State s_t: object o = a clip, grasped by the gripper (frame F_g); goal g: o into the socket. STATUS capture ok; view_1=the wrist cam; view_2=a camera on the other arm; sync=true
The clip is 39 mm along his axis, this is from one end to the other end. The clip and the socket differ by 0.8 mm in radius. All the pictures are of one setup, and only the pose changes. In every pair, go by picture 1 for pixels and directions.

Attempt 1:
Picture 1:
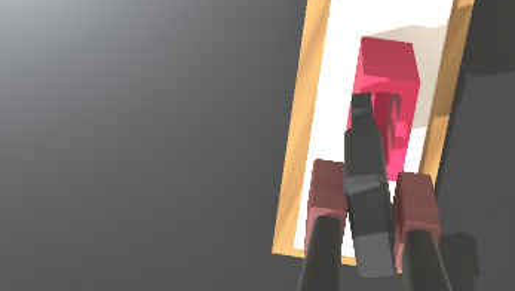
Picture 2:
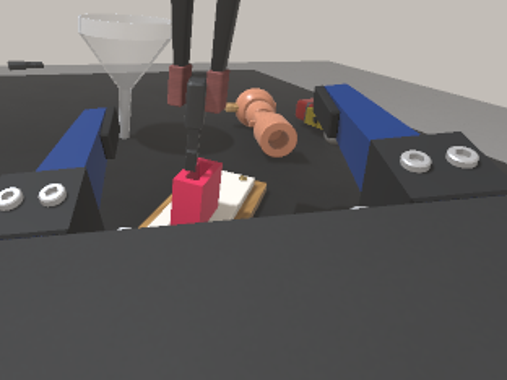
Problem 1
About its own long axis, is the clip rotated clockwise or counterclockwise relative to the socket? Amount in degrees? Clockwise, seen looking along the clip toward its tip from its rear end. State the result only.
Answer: 17 degrees counterclockwise

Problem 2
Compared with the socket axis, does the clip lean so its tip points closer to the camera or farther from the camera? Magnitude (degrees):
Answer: 0 degrees

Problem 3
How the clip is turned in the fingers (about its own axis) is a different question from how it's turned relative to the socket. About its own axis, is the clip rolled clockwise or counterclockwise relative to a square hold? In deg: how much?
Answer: 16 degrees counterclockwise

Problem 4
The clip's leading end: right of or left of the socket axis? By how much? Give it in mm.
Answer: 4 mm left

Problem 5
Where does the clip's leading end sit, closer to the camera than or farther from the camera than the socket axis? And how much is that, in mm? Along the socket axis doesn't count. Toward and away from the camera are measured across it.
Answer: 3 mm closer
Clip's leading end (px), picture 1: (365, 124)
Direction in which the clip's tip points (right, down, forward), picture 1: [0.07, -0.31, 0.95]
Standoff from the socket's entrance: 2 mm

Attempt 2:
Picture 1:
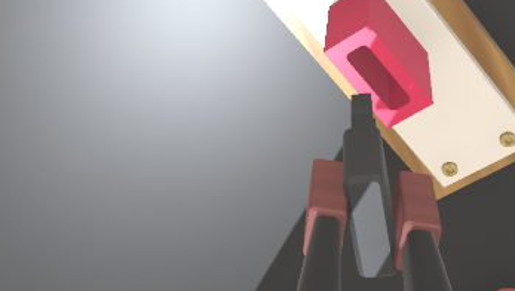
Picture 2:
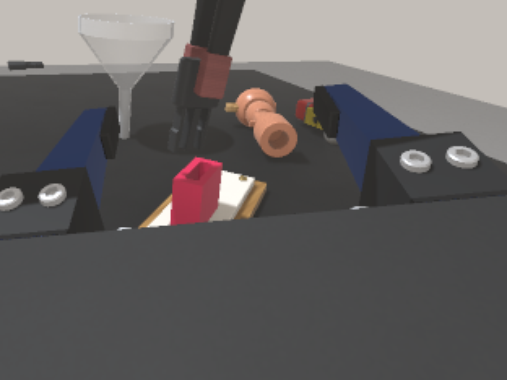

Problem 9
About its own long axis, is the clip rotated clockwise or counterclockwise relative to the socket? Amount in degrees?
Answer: 27 degrees clockwise

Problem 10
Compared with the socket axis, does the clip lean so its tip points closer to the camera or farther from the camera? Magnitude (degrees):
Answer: 8 degrees farther

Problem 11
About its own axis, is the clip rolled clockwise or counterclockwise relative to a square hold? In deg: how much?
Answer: 17 degrees counterclockwise

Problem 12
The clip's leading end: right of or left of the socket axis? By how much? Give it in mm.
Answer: 3 mm left

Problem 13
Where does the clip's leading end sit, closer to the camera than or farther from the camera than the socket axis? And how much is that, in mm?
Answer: 6 mm farther
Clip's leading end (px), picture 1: (366, 125)
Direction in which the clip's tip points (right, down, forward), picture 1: [0.08, -0.30, 0.95]
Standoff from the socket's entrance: 10 mm

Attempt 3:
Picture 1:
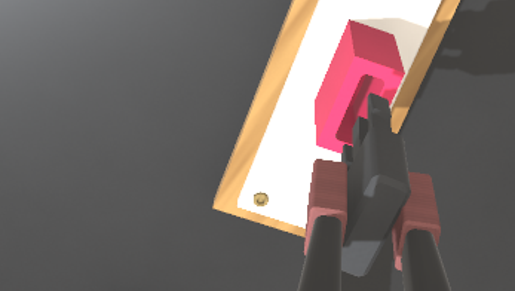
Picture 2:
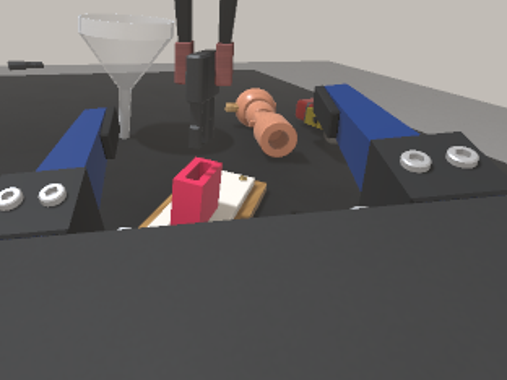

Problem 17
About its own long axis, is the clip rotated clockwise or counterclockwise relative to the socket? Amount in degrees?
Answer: 2 degrees clockwise

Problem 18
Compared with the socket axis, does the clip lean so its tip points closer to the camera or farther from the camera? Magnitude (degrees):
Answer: 2 degrees farther

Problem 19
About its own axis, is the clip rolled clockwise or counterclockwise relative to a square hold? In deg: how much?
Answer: 16 degrees clockwise

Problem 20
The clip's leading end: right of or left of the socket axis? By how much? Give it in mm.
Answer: 1 mm right

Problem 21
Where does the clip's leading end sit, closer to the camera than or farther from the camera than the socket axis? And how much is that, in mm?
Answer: 3 mm closer
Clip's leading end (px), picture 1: (364, 124)
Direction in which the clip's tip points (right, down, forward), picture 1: [0.08, -0.30, 0.95]
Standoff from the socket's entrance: 12 mm

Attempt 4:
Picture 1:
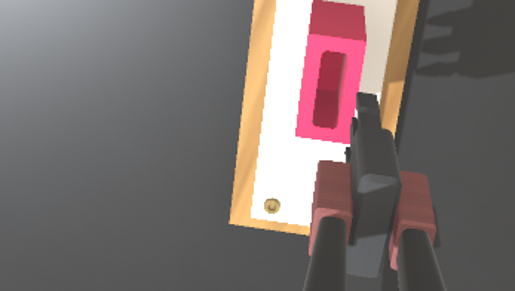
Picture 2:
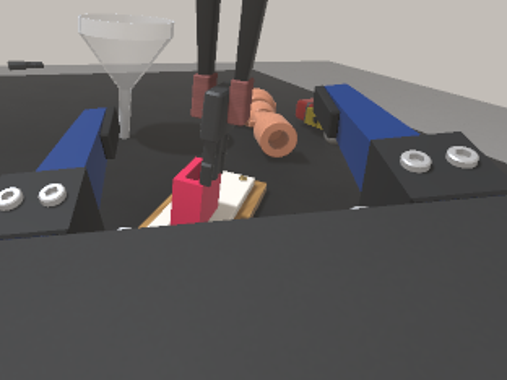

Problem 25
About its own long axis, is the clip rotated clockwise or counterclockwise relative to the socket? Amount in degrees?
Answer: 2 degrees clockwise

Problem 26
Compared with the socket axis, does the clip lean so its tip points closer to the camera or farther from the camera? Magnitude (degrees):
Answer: 0 degrees

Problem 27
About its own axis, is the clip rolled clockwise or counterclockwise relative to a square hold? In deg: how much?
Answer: 2 degrees clockwise

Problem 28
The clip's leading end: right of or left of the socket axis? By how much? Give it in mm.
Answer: 7 mm right

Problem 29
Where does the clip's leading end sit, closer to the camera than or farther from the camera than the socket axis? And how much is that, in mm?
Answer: 8 mm farther
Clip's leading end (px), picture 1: (360, 124)
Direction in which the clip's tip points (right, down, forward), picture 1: [0.04, -0.31, 0.95]
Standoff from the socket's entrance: 1 mm

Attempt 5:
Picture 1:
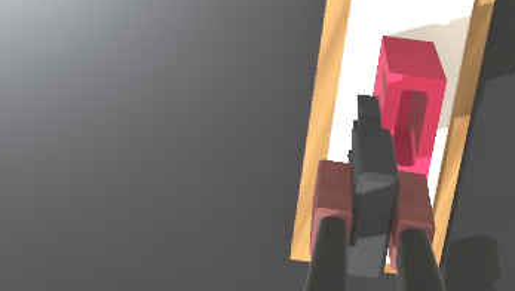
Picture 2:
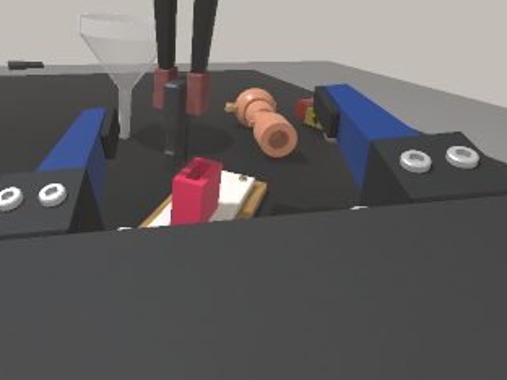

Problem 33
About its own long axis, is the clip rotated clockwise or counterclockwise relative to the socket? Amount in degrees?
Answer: 0 degrees

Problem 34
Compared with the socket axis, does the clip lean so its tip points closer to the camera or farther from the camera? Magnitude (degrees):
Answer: 0 degrees

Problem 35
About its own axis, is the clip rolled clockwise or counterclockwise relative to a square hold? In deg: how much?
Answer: 0 degrees

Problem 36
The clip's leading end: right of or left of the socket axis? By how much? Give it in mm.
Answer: 10 mm left

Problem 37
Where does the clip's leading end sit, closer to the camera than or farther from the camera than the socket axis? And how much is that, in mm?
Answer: 2 mm closer
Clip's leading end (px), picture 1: (362, 126)
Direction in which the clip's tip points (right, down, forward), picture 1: [0.06, -0.28, 0.96]
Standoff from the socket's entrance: 0 mm
